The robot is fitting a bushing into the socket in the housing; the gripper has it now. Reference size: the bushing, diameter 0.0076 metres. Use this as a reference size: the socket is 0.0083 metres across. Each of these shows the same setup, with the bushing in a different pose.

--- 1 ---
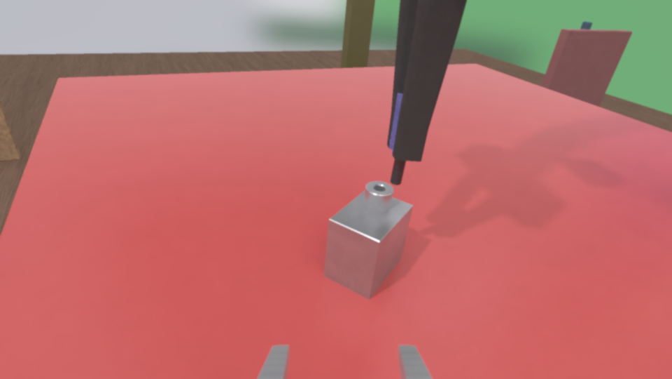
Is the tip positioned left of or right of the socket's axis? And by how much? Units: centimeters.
right, 0.97 cm

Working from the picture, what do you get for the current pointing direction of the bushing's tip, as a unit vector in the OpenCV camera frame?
[-0.08, 0.79, 0.60]

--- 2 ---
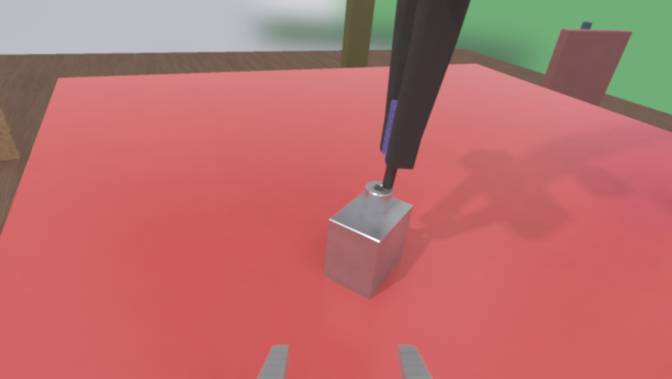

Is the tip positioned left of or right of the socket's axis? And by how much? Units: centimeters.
right, 0.48 cm

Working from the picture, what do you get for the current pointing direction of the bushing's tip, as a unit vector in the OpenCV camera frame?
[-0.11, 0.77, 0.63]

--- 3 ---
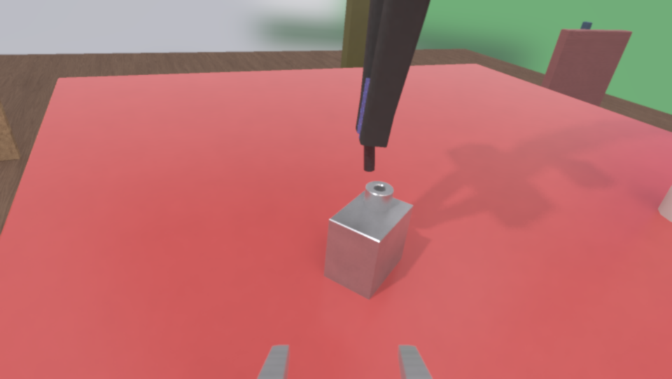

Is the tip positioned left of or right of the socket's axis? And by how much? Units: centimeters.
left, 0.89 cm

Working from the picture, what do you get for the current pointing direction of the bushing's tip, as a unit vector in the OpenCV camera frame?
[0.04, 0.84, 0.54]

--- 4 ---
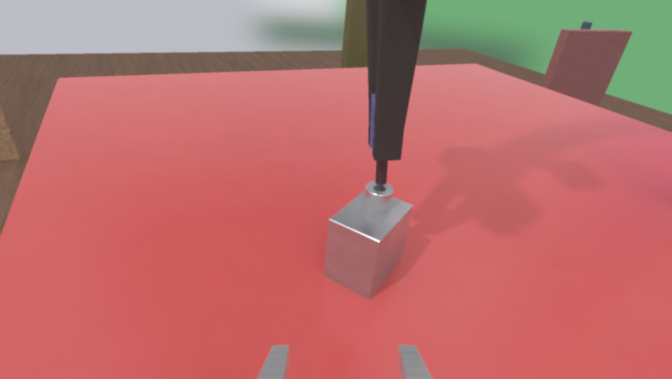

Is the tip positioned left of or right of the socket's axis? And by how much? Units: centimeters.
right, 0.01 cm

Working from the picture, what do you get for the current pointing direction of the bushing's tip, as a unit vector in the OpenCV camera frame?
[0.01, 0.86, 0.52]

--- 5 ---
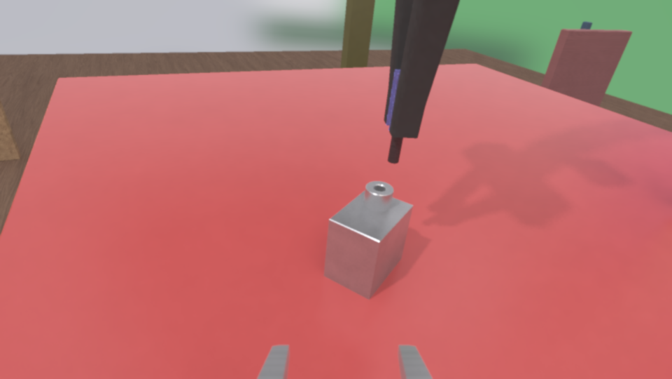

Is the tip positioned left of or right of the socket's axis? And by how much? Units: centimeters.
right, 0.56 cm

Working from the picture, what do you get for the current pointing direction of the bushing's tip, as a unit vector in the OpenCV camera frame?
[-0.09, 0.85, 0.52]

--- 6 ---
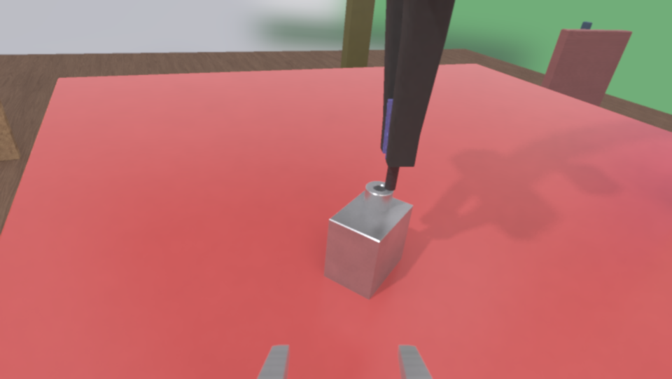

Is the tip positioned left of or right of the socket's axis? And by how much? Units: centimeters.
right, 0.66 cm

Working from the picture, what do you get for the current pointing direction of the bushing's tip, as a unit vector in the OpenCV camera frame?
[-0.08, 0.86, 0.51]

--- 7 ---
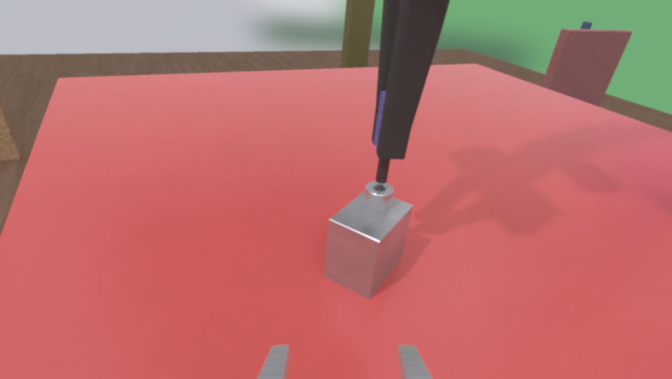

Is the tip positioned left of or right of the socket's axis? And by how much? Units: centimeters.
0.00 cm

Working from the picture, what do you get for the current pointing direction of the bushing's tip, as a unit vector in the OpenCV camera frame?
[-0.08, 0.86, 0.51]

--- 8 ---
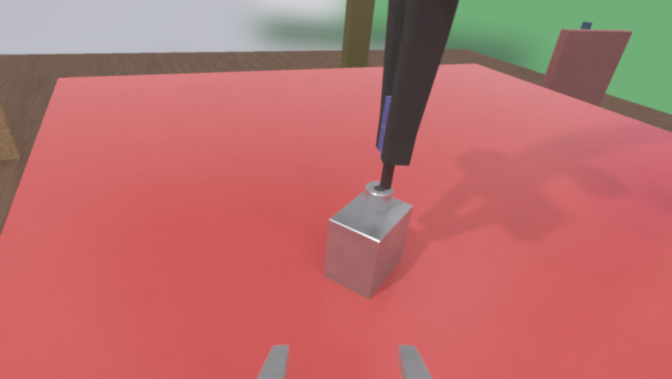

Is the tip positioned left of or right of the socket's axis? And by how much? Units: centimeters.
right, 0.34 cm

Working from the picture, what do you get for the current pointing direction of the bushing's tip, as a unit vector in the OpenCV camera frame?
[-0.08, 0.86, 0.51]
